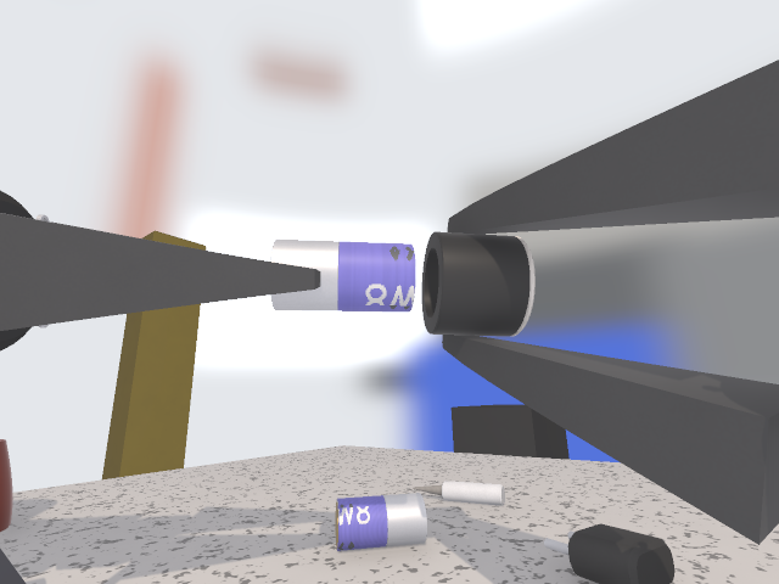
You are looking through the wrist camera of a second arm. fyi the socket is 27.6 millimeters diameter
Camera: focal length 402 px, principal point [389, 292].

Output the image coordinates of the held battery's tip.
[410, 278]
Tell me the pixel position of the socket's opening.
[430, 283]
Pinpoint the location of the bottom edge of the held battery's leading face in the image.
[409, 312]
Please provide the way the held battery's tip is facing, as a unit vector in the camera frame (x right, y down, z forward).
[0.99, 0.02, 0.11]
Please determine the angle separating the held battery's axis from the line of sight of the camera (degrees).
81°
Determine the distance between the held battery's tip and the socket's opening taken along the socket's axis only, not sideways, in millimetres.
8.2 mm
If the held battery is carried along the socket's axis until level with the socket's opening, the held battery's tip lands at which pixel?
[431, 279]
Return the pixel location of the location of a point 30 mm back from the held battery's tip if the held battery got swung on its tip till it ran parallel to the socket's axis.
[330, 274]
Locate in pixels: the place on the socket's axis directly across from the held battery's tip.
[409, 282]
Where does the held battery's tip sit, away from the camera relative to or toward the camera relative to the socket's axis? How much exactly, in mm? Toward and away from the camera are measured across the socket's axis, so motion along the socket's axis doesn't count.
Can't tell exactly from this view: probably between 5.0 mm toward and 6.0 mm away. I'd look again from closer, or from another side.
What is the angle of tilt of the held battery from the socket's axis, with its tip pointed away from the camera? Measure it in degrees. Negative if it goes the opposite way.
1
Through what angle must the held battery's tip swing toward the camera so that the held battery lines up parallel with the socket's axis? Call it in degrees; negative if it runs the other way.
1
